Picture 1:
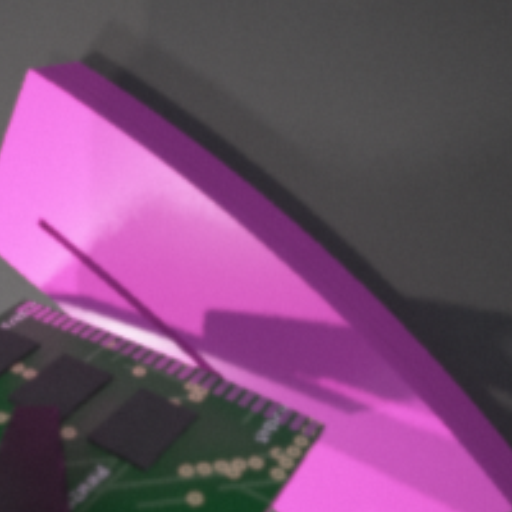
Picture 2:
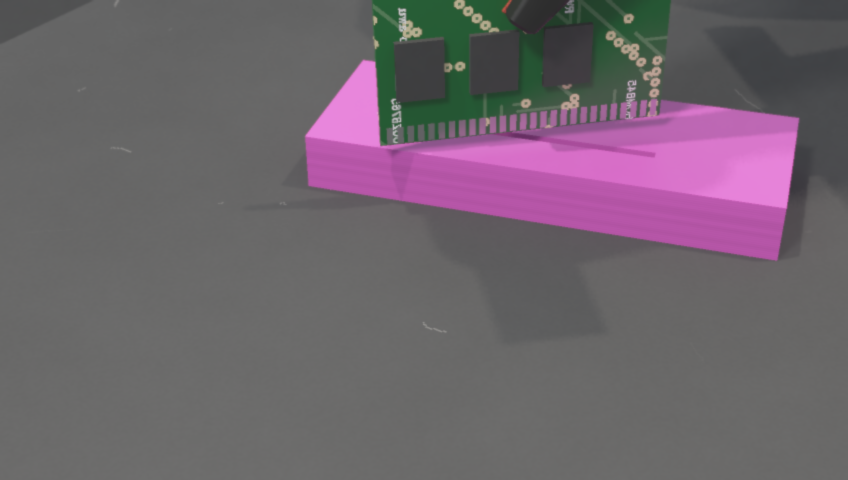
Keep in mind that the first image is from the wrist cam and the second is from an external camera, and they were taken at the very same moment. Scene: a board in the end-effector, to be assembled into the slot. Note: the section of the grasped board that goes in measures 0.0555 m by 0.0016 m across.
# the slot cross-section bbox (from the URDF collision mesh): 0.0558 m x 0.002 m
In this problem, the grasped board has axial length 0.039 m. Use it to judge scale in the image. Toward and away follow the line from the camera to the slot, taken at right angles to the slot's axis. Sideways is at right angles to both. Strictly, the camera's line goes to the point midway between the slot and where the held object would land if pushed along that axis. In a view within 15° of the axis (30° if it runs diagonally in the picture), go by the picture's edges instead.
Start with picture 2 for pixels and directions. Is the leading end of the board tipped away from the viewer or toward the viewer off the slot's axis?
Away
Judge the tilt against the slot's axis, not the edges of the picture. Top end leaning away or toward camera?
toward
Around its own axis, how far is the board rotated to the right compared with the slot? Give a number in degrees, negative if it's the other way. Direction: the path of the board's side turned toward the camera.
27
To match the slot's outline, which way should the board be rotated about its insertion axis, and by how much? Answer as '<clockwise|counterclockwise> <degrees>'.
clockwise 27
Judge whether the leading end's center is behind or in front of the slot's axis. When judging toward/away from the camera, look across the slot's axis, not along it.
In front
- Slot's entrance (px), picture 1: (165, 330)
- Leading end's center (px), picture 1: (158, 354)
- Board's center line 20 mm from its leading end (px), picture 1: (75, 425)
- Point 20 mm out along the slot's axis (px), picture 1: (86, 393)
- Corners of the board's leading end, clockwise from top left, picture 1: (28, 299), (321, 421), (319, 430), (29, 306)
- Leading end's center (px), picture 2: (520, 129)
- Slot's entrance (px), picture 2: (513, 135)
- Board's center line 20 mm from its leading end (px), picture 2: (523, 37)
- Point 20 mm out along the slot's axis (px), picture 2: (517, 42)
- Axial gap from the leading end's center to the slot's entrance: 2.8 mm
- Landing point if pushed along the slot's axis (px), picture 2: (520, 141)
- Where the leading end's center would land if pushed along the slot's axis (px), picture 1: (168, 346)
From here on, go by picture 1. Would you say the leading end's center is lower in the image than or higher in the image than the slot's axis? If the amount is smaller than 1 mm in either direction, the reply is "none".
Lower
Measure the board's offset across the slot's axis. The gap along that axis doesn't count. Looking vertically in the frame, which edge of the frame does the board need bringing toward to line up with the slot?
The top edge
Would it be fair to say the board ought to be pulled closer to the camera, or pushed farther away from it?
pulled
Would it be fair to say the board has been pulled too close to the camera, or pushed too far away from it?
pushed
